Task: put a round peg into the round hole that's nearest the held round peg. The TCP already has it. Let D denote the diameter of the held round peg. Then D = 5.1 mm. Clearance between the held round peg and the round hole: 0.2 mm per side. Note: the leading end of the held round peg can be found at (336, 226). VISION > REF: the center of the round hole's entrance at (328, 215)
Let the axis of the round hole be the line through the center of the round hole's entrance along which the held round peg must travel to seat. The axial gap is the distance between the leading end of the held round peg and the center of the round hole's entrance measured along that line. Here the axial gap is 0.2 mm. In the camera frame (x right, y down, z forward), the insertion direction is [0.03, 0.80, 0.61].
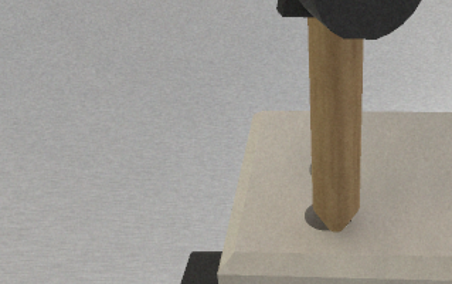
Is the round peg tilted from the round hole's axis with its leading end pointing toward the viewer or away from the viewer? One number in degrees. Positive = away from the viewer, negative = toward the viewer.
0
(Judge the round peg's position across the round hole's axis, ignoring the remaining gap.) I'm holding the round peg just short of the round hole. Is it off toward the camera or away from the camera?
It's off toward the camera.
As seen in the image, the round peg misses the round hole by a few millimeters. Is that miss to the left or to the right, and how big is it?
To the right, 0.9 mm
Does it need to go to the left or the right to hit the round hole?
left
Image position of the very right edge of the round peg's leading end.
(344, 226)
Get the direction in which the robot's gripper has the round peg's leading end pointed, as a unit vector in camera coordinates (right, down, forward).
[0.03, 0.80, 0.61]
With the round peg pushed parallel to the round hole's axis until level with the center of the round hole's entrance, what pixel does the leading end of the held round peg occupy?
(336, 227)
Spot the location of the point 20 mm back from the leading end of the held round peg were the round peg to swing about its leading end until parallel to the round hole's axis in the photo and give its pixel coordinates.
(335, 66)
